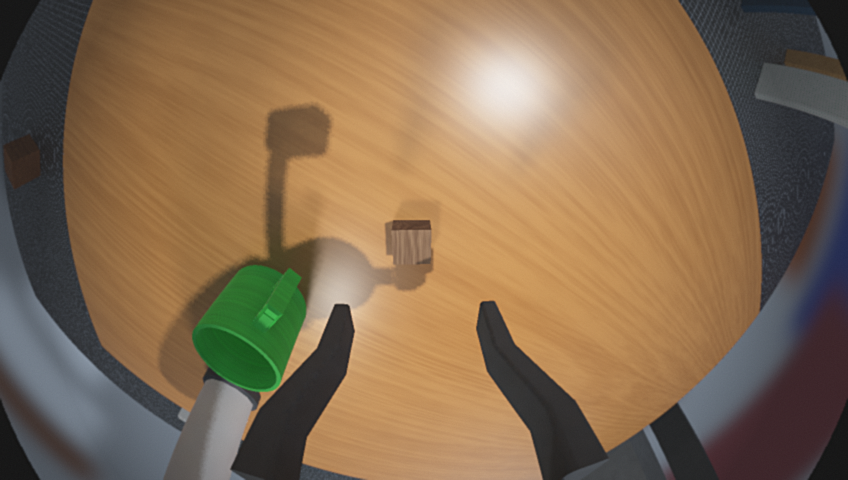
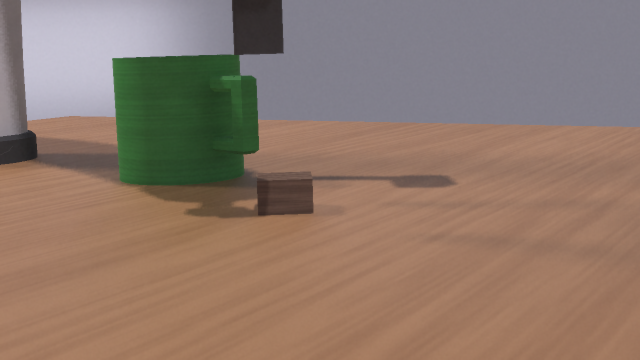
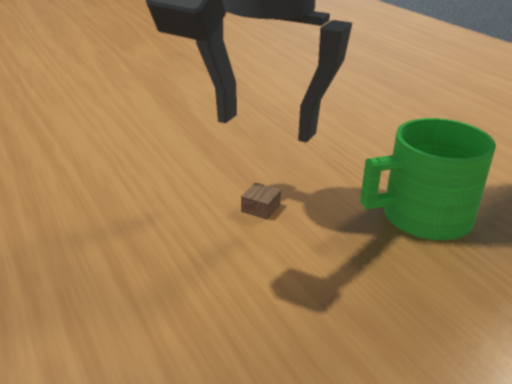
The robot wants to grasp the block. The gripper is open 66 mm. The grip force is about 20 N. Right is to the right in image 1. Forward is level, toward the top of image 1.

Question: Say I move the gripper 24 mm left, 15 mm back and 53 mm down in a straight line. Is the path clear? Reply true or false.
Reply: true
